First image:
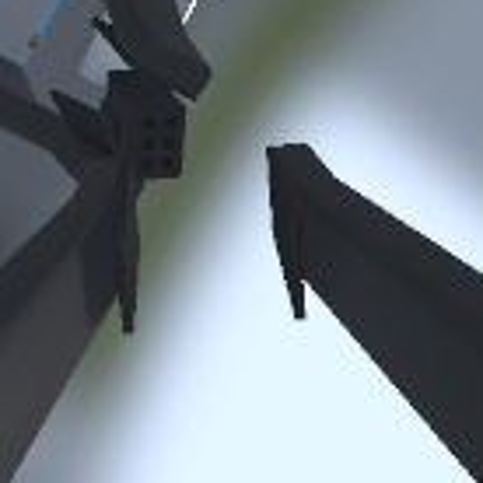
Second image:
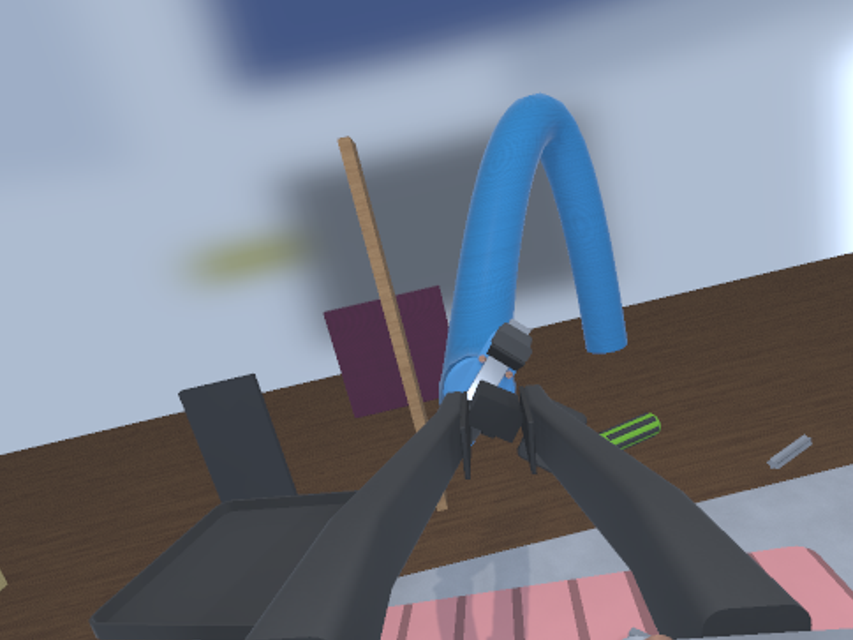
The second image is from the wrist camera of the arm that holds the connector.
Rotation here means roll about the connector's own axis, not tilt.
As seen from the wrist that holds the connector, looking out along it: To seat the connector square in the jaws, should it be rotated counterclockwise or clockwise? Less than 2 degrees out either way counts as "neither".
counterclockwise

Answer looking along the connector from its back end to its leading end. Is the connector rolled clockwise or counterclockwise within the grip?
clockwise
